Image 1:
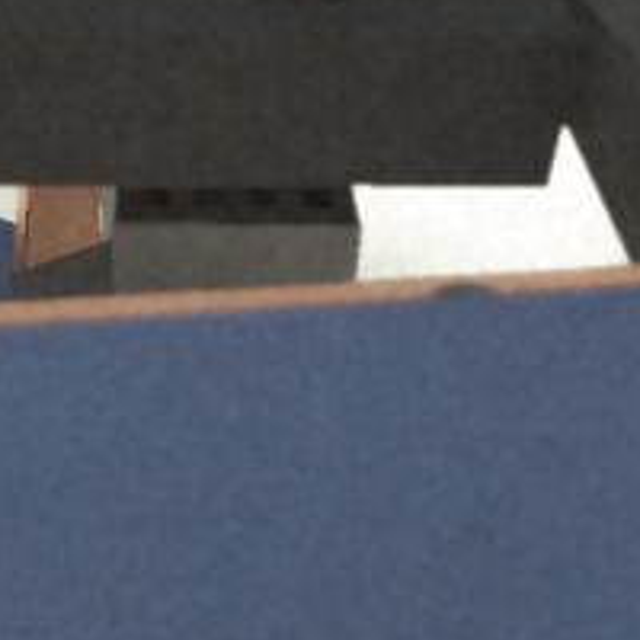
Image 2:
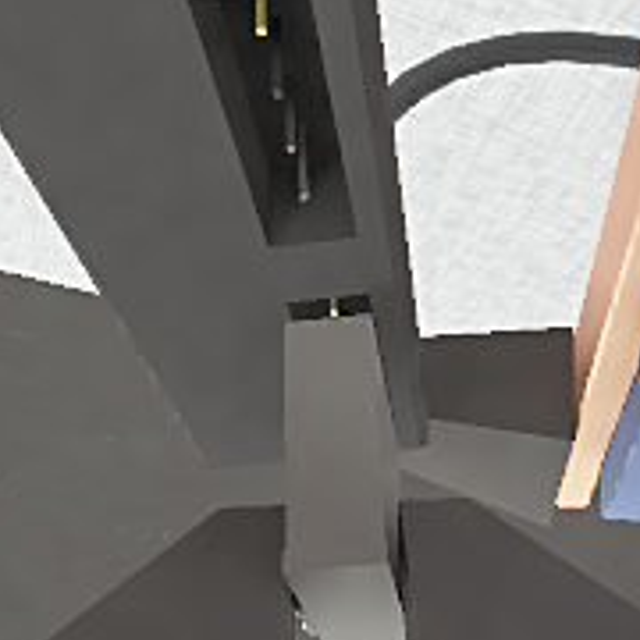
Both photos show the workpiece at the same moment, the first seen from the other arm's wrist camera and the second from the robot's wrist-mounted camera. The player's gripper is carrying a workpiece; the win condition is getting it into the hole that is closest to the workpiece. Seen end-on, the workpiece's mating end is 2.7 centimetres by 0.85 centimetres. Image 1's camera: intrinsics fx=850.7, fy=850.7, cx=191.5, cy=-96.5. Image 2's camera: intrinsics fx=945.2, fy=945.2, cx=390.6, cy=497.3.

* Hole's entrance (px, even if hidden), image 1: [302, 138]
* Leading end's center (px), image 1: [235, 195]
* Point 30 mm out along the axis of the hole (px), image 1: [288, 325]
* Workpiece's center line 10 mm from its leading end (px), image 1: [233, 259]
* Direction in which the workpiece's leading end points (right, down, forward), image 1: [0.00, -0.90, -0.44]
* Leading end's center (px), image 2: [347, 389]
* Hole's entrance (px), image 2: [346, 368]
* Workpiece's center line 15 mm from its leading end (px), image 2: [352, 514]
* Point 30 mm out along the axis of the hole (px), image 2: [356, 607]
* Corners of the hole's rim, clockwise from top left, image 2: [286, 302], [369, 293], [394, 421], [327, 428]
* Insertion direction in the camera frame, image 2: [-0.06, -0.90, 0.43]
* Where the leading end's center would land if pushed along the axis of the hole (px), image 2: [344, 333]
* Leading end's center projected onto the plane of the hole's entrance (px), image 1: [237, 143]
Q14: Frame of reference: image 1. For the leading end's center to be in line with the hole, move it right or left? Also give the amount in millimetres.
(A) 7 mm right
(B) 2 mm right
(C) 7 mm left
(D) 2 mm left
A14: A
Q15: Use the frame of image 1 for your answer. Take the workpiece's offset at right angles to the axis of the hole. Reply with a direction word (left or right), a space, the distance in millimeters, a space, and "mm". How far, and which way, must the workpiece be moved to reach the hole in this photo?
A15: right 7 mm
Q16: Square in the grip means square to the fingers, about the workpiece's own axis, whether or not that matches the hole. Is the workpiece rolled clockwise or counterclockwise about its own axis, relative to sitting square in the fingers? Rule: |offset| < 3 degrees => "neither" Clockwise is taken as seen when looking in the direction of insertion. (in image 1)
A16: Counterclockwise
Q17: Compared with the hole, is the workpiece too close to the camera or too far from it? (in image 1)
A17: Too close
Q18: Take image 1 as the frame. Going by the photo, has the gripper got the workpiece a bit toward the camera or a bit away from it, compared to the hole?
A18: A bit toward the camera, 2 mm.
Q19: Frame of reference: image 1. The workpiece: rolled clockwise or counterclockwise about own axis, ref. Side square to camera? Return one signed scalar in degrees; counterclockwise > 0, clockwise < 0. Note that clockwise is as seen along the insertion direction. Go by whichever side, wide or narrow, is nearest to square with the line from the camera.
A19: -4
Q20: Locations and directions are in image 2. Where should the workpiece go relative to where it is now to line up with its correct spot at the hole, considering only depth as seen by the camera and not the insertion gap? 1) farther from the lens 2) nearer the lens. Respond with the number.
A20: 1
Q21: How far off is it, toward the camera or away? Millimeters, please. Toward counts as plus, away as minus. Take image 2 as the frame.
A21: +7 mm
